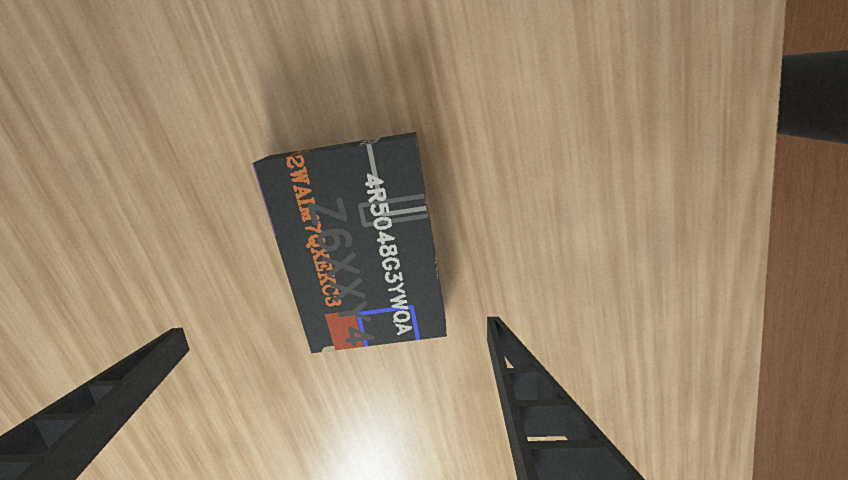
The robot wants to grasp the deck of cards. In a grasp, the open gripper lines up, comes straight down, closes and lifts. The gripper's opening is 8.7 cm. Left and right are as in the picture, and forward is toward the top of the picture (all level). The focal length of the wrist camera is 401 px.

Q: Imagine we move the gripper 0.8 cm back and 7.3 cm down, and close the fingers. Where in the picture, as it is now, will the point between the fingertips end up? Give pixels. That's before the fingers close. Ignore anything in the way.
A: (371, 256)

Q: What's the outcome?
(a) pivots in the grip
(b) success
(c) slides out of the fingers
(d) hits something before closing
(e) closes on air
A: b

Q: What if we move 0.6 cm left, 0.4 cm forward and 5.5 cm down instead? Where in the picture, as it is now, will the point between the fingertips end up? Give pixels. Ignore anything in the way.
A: (349, 248)

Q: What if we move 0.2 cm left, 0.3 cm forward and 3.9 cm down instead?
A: (352, 267)

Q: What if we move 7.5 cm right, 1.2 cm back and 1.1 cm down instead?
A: (577, 347)

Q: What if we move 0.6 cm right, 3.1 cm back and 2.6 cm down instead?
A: (371, 364)
